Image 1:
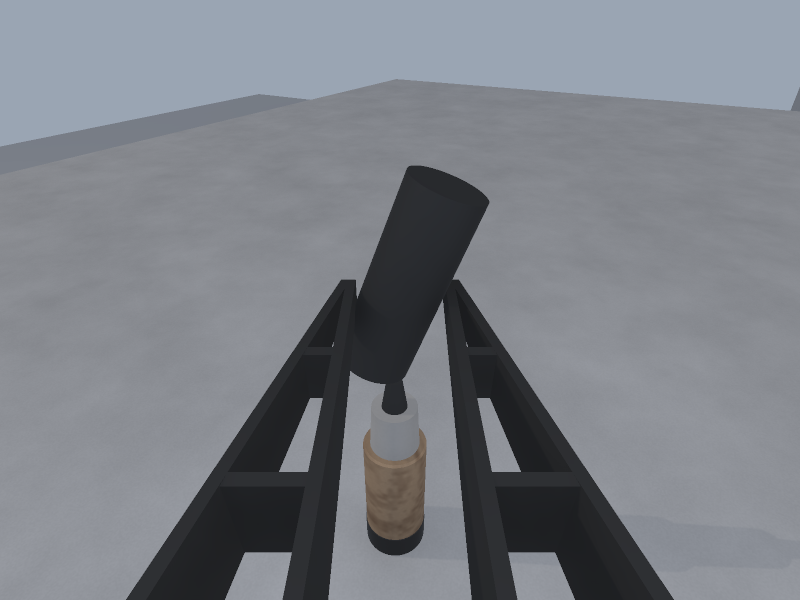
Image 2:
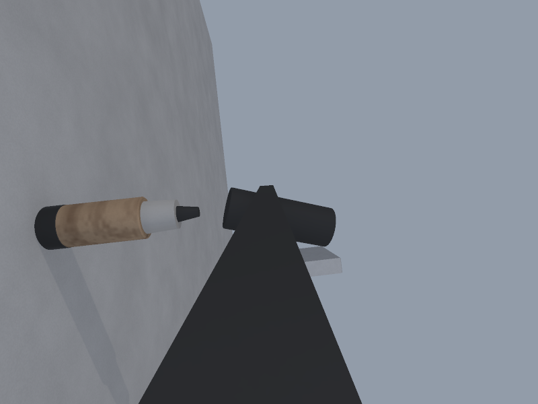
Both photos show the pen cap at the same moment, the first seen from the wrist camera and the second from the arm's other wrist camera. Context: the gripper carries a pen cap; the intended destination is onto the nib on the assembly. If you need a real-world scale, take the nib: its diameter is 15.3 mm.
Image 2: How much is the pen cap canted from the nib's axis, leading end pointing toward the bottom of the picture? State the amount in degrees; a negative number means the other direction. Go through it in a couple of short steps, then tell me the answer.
Leading end at [226, 207]
30 mm back along its center line: [290, 220]
If it were straight, that would be at [294, 200]
The difference has a component of 19.7 px toward the bottom of the picture
At about 2.21 px/mm, that's 19.7 / 2.21 = 8.9 mm
Its tail end leans asin(8.9 / 30) = 17° that way, so its leading end points toward the top of the picture
=> -17
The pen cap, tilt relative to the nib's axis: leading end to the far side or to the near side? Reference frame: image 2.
near side
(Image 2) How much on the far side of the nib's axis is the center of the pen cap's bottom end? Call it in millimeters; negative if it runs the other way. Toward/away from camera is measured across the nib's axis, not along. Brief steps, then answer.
Image 2: leading end at [226, 207], nib at [199, 211]
Image 1: leading end at [373, 359], nib at [394, 380]
Let g be the gap along the axis, d the offset away from image 2's camera, and s the offset downward in image 2
s ≈ -0.5 mm
In image 2 it looks 12.2 mm out along the axis: 0.98 g + 0.17 d = 12.2
In image 1 it looks -5.3 mm across the axis (right is positive): 0.51 d + 0.86 s = -5.3
Solving: g = 14.1 mm, d = -9.5 mm
=> -9.5
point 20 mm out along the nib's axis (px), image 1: [393, 321]
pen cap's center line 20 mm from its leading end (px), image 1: [400, 295]
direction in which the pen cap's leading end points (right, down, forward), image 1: [-0.35, 0.81, 0.48]
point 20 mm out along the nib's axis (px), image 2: [241, 207]
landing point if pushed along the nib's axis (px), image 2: [194, 211]
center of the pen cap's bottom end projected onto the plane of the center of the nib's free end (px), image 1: [374, 400]
